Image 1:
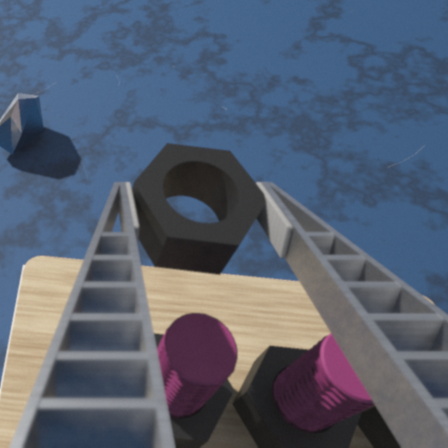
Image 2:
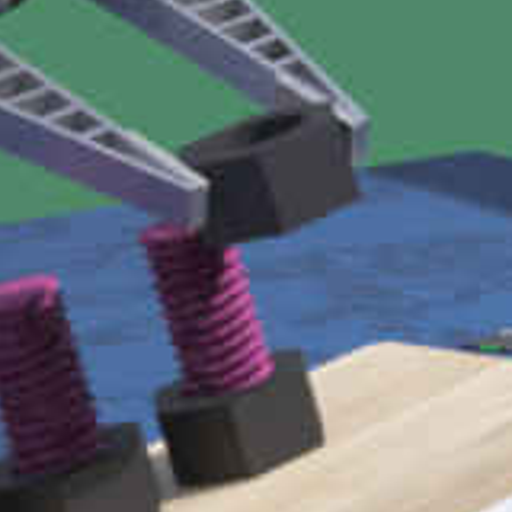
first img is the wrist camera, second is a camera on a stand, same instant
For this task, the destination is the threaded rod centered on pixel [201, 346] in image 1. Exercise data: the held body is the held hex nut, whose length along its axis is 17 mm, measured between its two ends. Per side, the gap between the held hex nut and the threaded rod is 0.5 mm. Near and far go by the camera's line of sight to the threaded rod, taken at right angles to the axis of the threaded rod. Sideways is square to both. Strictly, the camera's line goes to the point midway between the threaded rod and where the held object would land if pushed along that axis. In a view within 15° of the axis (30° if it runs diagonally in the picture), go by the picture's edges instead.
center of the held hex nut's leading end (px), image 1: [185, 224]
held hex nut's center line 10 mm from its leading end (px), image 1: [194, 205]
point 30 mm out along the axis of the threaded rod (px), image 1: [233, 298]
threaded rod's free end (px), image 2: [181, 221]
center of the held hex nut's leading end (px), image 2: [282, 213]
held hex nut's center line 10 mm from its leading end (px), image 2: [266, 166]
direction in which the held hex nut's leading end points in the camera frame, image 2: [0.29, 0.93, 0.21]
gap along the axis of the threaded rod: 2.1 mm
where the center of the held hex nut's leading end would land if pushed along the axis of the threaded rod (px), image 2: [285, 223]
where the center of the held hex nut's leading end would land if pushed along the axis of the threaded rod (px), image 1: [184, 227]
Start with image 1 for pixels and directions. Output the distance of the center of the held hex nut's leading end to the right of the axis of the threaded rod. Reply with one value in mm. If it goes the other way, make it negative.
-18.0
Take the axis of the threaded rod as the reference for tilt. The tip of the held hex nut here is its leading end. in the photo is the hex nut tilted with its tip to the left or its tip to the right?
left
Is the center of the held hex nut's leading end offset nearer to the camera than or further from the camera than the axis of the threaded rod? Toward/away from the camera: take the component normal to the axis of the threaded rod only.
further
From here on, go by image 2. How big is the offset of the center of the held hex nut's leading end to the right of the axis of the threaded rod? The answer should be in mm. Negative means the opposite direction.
19.9
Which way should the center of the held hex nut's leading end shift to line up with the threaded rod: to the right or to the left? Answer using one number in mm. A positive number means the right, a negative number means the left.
-19.9
